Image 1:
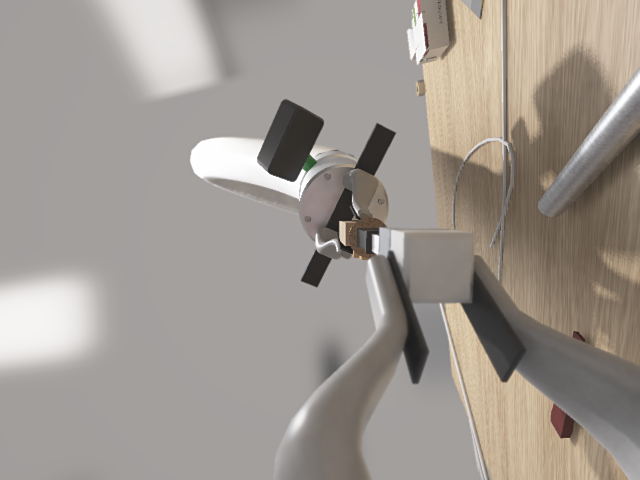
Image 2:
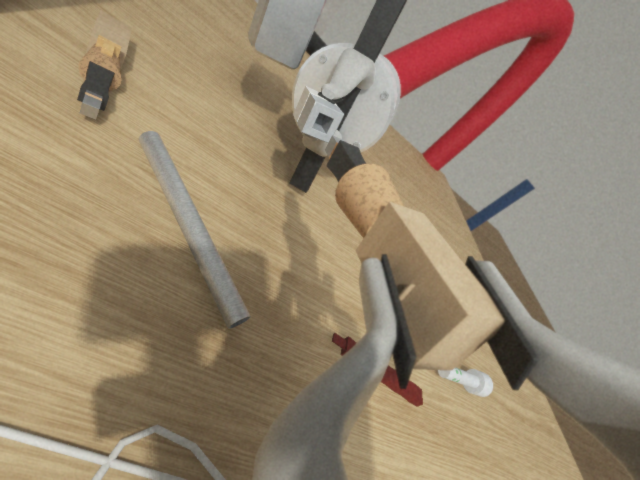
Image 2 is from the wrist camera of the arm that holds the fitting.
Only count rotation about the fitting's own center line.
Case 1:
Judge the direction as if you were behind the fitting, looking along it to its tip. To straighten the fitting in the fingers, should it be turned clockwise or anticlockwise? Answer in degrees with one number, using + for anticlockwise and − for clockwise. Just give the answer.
25
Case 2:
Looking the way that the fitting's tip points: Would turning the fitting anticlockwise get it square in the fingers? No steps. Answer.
Yes
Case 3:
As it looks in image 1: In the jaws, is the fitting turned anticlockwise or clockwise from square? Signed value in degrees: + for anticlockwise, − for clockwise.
25
